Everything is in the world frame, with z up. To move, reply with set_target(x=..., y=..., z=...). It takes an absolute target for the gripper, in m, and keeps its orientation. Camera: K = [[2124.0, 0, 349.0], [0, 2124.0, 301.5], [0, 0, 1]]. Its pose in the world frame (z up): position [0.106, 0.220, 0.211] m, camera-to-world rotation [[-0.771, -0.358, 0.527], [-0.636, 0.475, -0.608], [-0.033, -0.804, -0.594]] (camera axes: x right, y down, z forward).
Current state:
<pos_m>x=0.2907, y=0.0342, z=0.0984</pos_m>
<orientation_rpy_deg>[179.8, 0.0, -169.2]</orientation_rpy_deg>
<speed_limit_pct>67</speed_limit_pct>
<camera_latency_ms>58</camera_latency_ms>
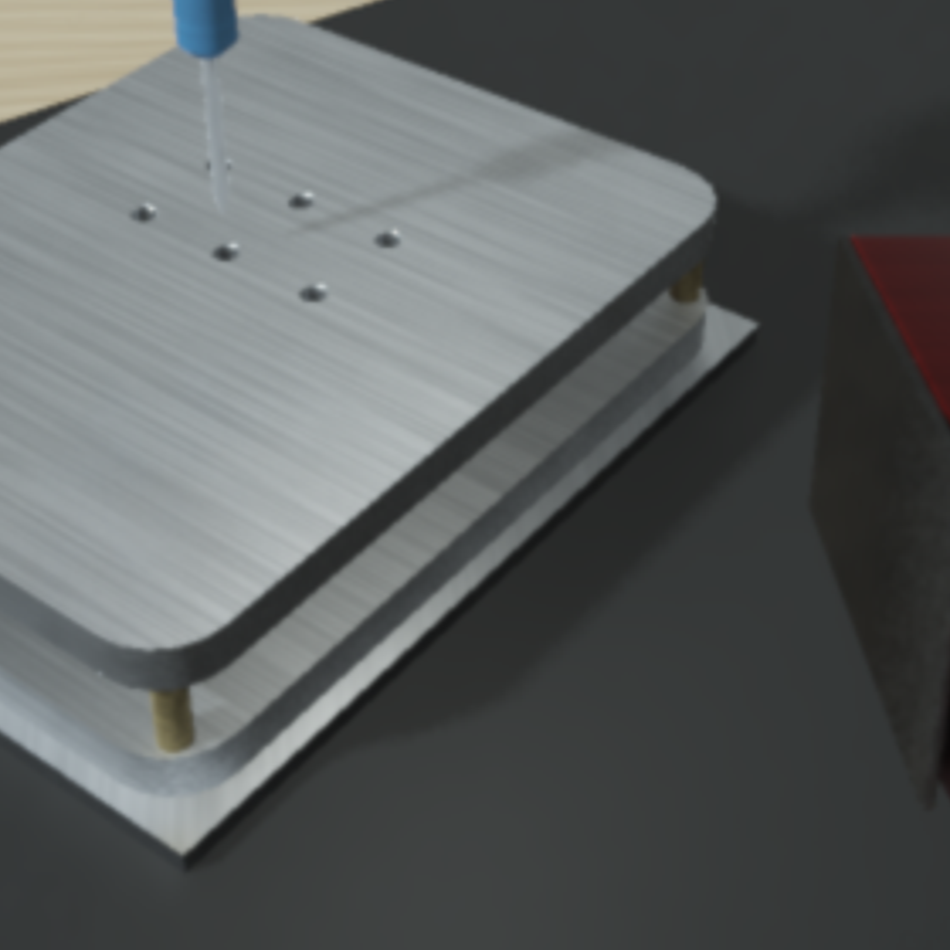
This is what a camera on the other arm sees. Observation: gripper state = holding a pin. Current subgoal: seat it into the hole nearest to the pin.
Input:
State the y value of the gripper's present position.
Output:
0.0342
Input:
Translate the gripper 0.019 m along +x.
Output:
set_target(x=0.3097, y=0.0342, z=0.0984)
